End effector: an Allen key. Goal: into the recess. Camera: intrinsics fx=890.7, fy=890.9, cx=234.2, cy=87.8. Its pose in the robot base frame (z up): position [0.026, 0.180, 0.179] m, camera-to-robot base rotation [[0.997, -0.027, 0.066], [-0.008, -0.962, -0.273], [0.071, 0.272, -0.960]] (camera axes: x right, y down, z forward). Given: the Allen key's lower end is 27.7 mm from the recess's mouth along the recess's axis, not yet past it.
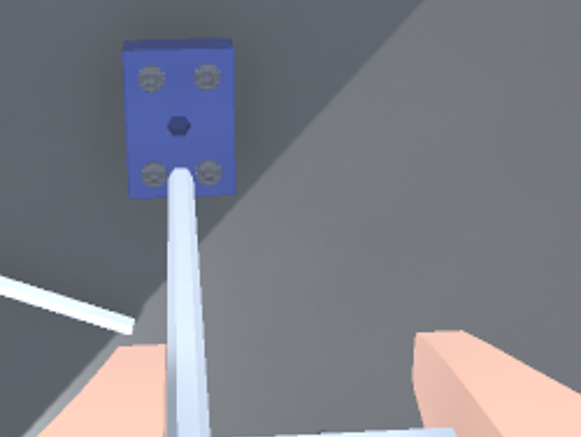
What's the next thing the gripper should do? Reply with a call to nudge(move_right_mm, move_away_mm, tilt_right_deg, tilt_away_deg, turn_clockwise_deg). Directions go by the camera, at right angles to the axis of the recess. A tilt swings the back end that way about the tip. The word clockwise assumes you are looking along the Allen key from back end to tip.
nudge(0.0, -0.1, 0, 0, 0)

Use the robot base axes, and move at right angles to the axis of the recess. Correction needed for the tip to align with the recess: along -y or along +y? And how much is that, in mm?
0 mm

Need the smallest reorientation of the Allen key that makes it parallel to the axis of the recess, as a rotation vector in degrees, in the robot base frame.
[0, 0, 0]

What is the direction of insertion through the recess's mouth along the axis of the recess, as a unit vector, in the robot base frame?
[0.00, 0.00, -1.00]

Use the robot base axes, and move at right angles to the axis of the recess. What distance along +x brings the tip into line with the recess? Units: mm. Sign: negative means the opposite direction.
0

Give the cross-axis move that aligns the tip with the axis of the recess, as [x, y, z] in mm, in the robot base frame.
[0.0, 0.1, 0.0]
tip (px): [180, 177]
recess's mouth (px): [178, 126]
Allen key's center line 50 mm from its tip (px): [185, 339]
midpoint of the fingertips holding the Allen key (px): [291, 362]
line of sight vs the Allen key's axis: 21.7°
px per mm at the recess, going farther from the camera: 4.8
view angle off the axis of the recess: 18.2°
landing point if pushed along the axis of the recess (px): [178, 126]
